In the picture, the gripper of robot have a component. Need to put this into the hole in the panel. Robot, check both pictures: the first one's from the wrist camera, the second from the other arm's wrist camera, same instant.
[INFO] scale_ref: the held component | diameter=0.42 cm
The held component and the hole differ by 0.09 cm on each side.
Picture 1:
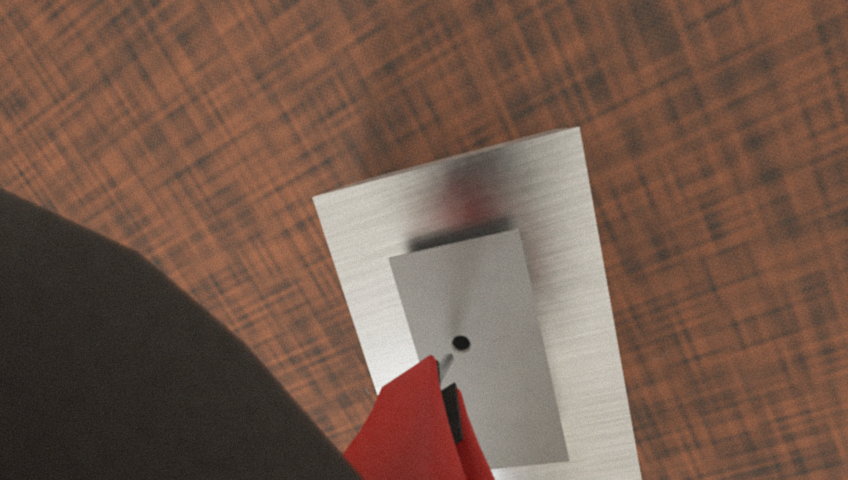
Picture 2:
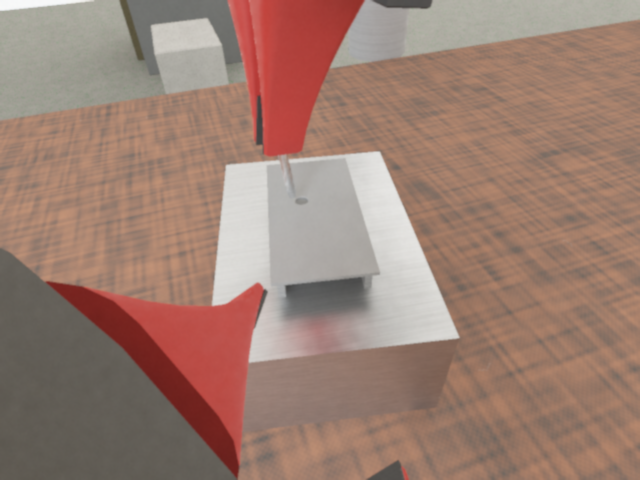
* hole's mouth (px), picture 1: (461, 344)
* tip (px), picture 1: (449, 357)
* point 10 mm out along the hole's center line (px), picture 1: (458, 360)
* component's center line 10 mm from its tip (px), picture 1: (441, 370)
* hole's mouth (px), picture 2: (301, 200)
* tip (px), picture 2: (292, 196)
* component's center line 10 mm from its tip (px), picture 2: (287, 177)
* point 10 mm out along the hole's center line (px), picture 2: (300, 182)
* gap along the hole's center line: 3.9 mm
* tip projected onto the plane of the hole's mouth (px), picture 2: (293, 203)
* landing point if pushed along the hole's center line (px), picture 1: (450, 351)
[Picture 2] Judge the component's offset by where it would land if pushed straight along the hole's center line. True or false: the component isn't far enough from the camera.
True
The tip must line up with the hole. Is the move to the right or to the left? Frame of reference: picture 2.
right
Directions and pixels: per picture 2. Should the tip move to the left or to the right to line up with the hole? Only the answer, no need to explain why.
right
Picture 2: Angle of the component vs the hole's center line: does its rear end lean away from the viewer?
yes
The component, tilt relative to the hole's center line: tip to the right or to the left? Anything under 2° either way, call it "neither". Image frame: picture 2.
right
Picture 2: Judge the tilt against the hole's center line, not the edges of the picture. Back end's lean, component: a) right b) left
b
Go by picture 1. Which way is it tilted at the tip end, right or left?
right
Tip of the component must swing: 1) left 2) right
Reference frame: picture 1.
1
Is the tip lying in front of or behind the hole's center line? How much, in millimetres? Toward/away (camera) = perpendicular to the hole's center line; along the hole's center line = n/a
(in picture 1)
behind, 3.3 mm
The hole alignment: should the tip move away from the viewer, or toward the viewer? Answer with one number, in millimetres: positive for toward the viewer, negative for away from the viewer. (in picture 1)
3.3
